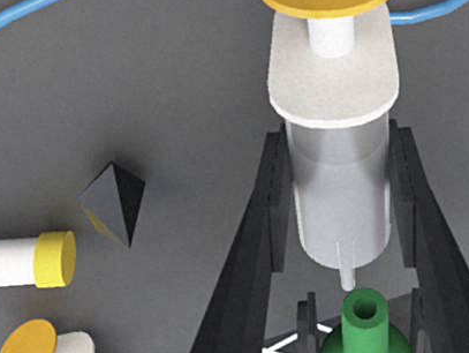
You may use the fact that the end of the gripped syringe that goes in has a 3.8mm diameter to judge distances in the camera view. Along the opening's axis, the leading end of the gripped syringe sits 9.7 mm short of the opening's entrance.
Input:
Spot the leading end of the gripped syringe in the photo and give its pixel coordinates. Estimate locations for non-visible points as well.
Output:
(348,284)

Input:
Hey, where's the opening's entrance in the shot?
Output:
(364,308)

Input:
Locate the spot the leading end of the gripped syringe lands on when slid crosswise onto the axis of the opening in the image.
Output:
(364,283)

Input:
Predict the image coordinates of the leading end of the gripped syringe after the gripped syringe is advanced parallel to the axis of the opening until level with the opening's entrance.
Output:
(349,309)

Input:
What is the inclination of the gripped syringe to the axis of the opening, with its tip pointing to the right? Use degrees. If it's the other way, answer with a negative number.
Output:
0.9

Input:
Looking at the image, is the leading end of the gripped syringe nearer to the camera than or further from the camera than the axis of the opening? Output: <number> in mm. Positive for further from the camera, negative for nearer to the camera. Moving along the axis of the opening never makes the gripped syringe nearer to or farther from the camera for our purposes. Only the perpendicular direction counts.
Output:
-0.2

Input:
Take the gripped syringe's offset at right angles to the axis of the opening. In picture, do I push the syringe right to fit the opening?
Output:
Yes

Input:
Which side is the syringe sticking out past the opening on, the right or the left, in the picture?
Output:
left
